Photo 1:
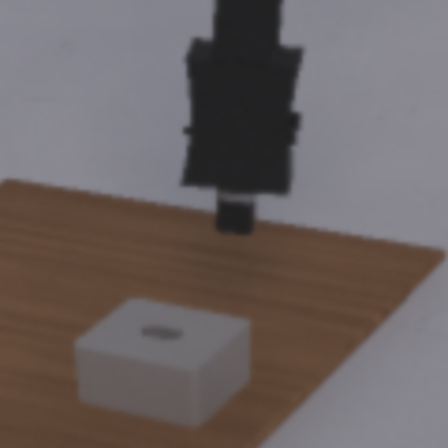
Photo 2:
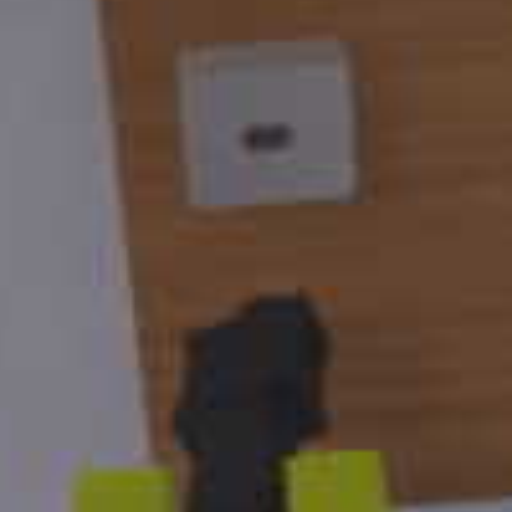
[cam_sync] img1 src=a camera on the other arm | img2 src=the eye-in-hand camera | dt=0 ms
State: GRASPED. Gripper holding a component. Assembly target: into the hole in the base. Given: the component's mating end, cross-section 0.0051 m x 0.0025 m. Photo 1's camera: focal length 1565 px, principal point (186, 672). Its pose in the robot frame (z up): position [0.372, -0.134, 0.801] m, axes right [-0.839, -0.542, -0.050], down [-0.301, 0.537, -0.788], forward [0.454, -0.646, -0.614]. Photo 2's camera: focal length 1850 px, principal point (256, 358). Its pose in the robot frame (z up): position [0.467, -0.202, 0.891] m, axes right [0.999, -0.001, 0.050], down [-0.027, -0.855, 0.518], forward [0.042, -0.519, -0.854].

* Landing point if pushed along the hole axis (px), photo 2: (257, 272)
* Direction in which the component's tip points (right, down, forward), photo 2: [0.05, -0.53, 0.85]
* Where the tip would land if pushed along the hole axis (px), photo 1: (236, 286)
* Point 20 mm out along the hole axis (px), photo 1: (152, 176)
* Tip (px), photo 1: (234, 230)
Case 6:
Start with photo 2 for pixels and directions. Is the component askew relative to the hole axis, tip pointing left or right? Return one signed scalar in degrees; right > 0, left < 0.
+6
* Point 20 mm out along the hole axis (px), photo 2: (280, 225)
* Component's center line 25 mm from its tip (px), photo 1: (247, 31)
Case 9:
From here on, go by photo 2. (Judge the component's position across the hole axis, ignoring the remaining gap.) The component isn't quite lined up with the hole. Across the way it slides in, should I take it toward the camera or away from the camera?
toward
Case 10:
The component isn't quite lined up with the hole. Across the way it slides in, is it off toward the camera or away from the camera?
away
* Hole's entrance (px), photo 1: (162, 332)
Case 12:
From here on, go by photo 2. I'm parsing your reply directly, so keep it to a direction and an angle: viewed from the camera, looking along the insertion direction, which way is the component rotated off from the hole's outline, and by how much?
counterclockwise 21°
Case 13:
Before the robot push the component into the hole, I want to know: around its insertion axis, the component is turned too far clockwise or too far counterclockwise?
Too far counterclockwise
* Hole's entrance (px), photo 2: (268, 138)
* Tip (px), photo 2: (261, 307)
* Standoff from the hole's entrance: 8 mm
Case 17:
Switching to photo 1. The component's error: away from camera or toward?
Away from the camera.
